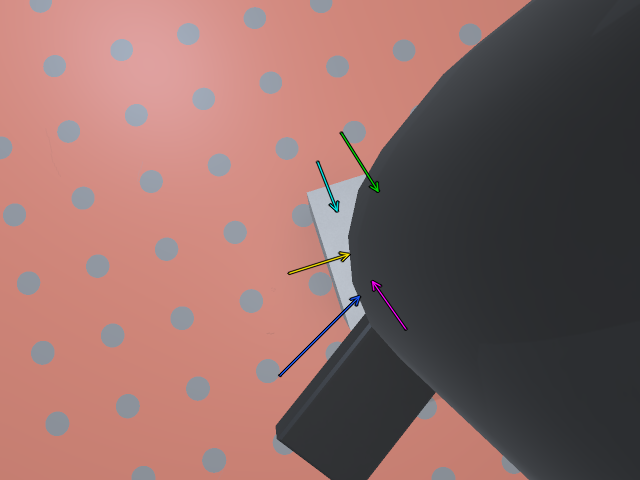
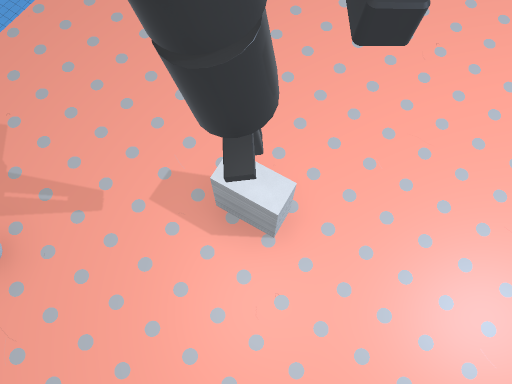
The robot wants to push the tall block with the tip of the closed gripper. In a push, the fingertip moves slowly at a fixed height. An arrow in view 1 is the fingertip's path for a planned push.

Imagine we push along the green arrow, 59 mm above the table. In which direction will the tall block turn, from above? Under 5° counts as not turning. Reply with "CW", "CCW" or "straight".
CW
